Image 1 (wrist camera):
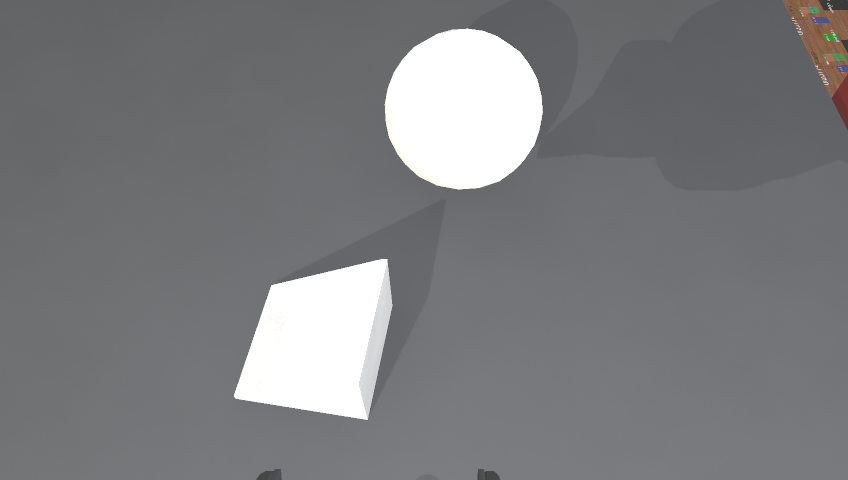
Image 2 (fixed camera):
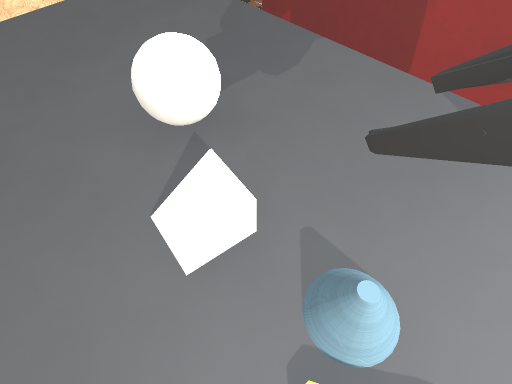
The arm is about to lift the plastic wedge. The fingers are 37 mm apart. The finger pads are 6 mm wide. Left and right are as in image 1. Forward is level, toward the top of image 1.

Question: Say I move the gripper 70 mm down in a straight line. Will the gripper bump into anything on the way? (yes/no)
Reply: no
